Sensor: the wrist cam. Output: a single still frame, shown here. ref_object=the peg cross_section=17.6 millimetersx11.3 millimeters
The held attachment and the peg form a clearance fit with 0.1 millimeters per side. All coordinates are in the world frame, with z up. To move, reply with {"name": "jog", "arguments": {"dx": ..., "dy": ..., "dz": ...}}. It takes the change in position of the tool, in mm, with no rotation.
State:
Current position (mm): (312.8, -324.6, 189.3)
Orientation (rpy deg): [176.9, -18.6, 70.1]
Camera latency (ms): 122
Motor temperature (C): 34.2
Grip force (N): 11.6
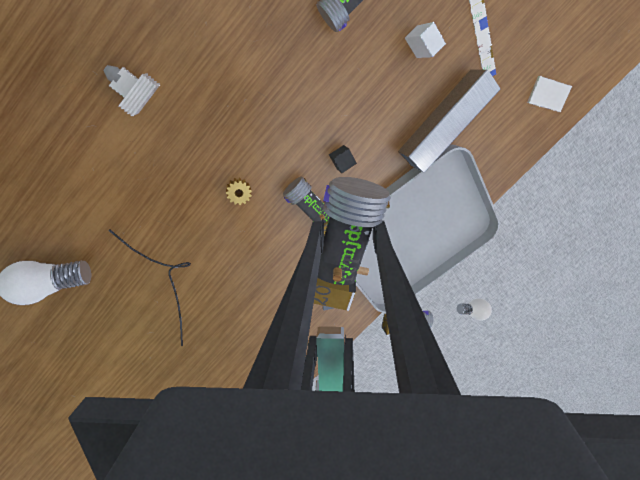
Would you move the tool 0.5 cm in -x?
{"name": "jog", "arguments": {"dx": -5.0, "dy": 0.0, "dz": 0.0}}

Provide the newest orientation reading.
[176.9, -18.6, 70.1]
